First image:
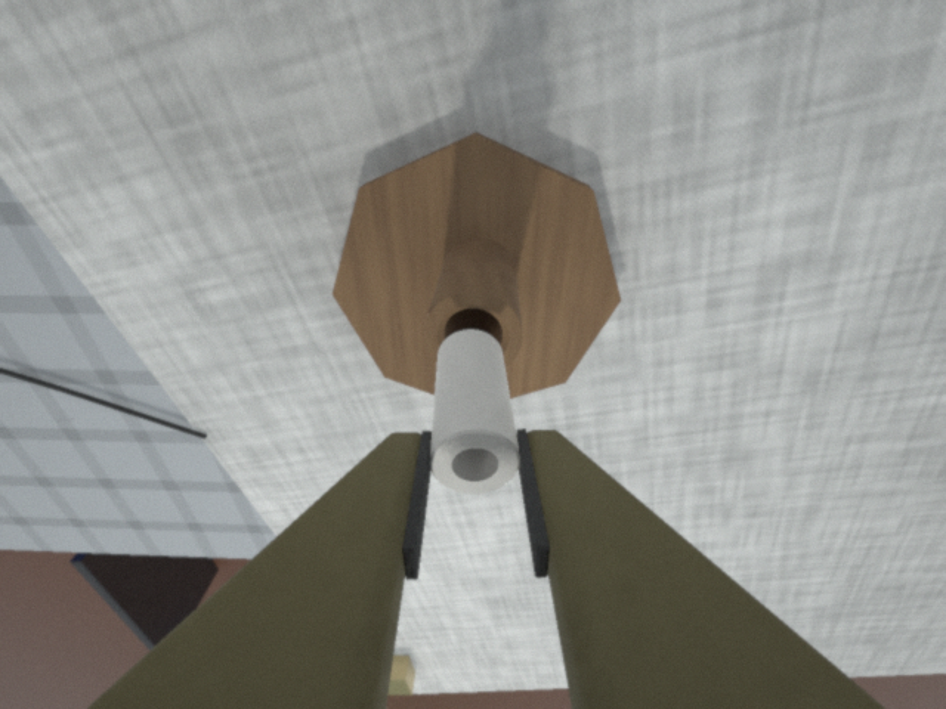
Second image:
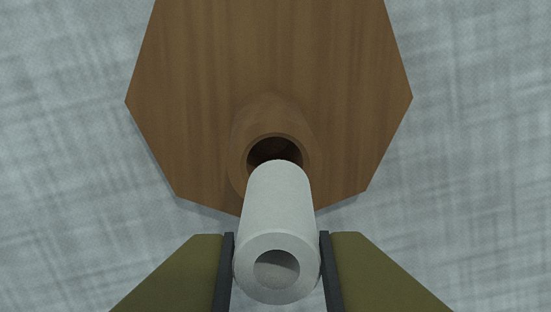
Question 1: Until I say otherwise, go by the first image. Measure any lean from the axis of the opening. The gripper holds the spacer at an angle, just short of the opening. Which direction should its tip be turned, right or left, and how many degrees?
Right, 4 degrees
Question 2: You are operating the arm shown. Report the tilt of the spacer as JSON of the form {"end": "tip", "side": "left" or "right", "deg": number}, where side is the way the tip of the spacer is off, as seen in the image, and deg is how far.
{"end": "tip", "side": "left", "deg": 4}
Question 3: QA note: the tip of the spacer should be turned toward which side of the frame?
Right
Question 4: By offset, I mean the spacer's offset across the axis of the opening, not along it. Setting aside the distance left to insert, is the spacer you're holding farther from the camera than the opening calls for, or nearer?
Nearer
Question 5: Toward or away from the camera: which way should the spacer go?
Away from the camera
